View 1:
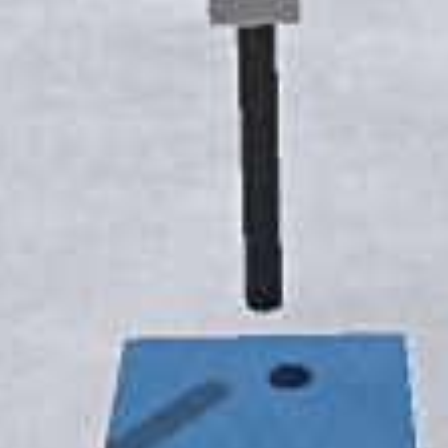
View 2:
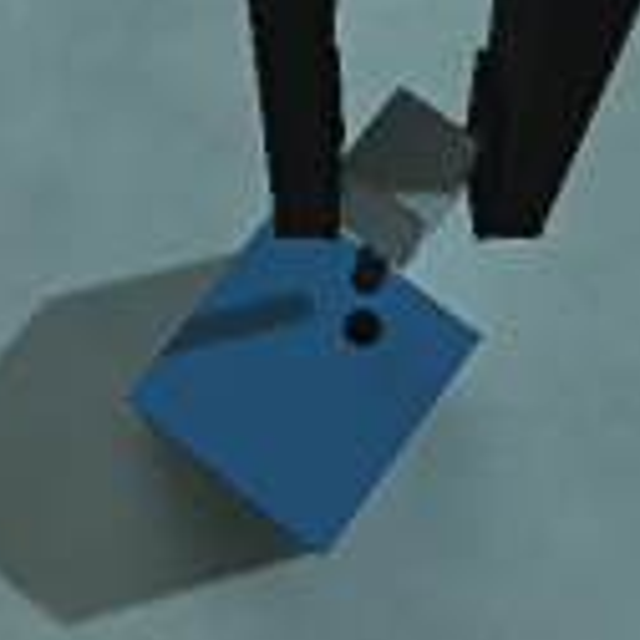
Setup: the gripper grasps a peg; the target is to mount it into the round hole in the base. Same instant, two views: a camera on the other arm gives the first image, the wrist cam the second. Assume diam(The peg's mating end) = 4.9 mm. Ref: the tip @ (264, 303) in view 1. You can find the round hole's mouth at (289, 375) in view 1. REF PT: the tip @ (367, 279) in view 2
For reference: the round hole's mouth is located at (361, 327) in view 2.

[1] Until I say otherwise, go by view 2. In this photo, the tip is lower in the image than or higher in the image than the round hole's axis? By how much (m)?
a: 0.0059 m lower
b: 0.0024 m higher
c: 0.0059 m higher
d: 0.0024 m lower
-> c
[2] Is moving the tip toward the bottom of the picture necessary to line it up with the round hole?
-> yes
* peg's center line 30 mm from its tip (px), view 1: (258, 92)
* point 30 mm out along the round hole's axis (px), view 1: (289, 166)
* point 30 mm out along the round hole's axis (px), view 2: (382, 290)
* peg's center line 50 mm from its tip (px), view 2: (400, 189)
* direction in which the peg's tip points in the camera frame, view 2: [0.00, 0.26, 0.96]
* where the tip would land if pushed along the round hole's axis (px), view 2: (362, 290)
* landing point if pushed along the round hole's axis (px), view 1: (264, 356)
